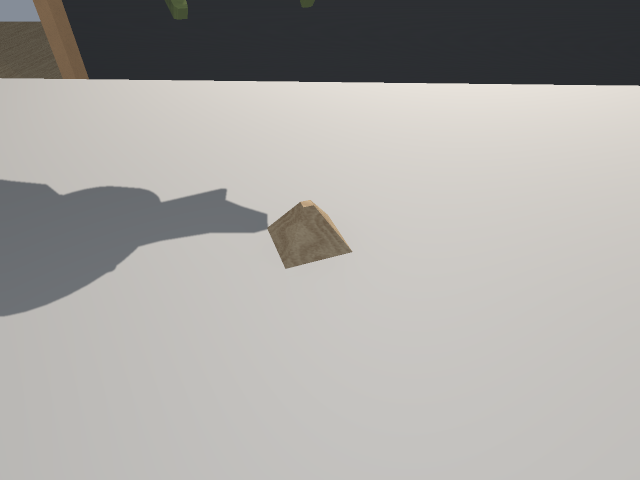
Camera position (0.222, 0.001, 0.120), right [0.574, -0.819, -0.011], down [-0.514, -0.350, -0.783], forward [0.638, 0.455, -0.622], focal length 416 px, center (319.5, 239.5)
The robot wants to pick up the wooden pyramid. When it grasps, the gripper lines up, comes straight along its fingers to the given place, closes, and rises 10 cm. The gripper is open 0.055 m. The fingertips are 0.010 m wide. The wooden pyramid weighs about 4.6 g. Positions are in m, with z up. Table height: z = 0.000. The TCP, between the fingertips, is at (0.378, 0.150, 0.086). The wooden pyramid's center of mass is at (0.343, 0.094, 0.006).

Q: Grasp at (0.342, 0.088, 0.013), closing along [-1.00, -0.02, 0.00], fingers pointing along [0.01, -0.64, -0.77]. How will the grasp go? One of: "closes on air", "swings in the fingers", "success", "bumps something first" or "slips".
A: slips
